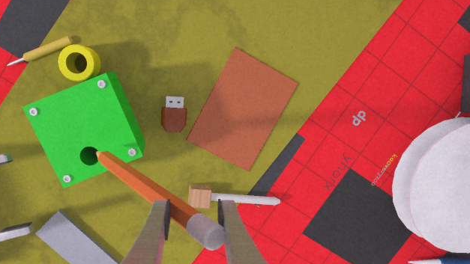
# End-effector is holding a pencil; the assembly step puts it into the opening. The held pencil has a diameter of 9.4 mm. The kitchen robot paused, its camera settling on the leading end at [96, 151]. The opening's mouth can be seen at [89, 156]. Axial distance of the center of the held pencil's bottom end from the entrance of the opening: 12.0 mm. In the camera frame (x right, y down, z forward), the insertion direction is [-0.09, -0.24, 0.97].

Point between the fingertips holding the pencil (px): [194, 208]
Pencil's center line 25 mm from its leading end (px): [108, 160]
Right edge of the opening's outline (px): [99, 155]
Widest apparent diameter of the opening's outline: 20 px
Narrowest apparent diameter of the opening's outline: 19 px
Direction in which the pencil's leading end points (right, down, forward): [-0.49, -0.25, 0.84]
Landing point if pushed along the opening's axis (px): [99, 148]
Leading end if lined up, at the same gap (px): [86, 159]
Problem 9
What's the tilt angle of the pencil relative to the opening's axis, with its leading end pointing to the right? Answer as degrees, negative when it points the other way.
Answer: -25
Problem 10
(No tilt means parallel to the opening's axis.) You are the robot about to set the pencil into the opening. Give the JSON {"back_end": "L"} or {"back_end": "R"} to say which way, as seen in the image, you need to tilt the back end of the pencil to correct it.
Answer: {"back_end": "L"}
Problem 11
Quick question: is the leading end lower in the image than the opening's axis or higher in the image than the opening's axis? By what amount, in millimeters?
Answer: 5.3 mm higher
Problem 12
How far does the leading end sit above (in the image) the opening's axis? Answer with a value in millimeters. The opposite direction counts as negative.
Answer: 5.3
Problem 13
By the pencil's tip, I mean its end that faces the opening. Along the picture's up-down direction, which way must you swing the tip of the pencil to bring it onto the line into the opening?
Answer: Downward
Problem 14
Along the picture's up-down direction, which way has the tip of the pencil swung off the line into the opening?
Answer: Upward
